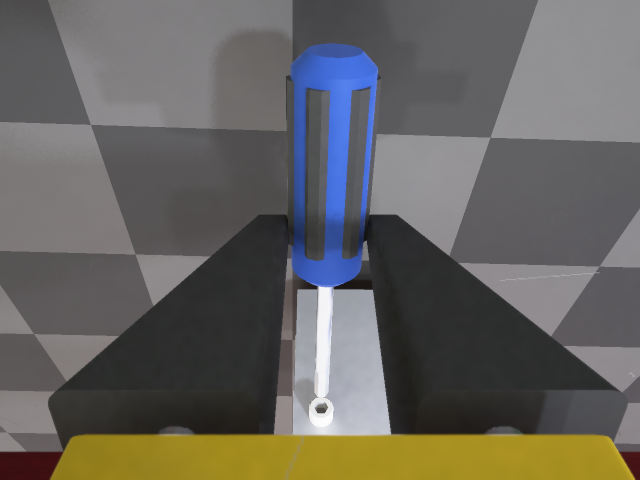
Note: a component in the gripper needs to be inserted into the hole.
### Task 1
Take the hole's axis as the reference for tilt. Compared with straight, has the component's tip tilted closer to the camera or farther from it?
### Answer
Closer to the camera.

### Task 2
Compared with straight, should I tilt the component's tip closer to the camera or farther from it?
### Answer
Farther from the camera.

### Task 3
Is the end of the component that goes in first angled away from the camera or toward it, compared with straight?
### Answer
toward
